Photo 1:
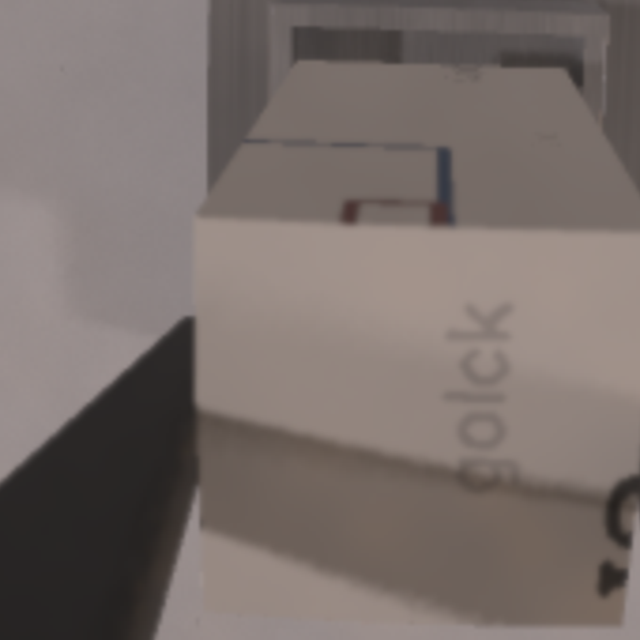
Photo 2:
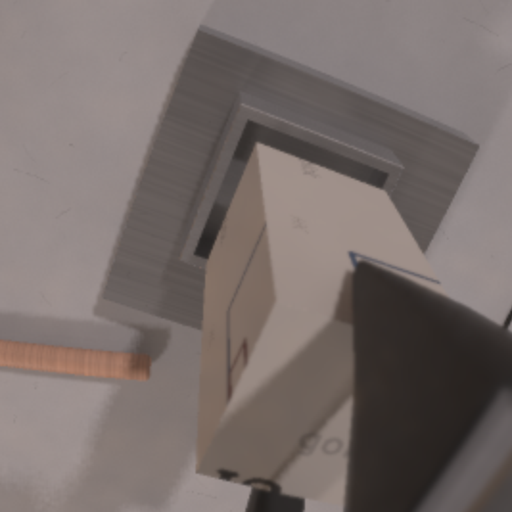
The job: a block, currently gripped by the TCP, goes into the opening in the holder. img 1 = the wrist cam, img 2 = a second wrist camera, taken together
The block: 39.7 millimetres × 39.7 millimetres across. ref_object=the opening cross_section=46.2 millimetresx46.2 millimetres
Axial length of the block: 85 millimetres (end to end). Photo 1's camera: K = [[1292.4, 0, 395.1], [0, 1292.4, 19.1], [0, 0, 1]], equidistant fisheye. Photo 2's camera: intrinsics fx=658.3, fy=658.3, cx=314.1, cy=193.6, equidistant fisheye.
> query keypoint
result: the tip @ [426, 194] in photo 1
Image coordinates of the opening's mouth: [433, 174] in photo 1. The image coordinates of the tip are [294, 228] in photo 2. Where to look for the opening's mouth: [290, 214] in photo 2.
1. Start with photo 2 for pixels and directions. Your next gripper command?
It's lined up and straight, so slide it straight in.
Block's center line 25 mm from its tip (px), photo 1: [425, 243]
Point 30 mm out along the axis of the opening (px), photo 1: [432, 226]
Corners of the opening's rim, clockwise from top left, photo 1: [292, 26], [585, 35], [569, 313], [288, 304]
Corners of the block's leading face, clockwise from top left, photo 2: [256, 142], [385, 190], [329, 304], [206, 263]
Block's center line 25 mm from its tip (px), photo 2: [303, 268]
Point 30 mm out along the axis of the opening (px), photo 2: [300, 258]
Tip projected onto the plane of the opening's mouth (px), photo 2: [291, 211]
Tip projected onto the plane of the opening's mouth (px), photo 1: [427, 175]
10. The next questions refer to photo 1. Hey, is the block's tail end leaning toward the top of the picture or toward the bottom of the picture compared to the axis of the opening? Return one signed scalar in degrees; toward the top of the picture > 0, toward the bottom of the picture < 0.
0
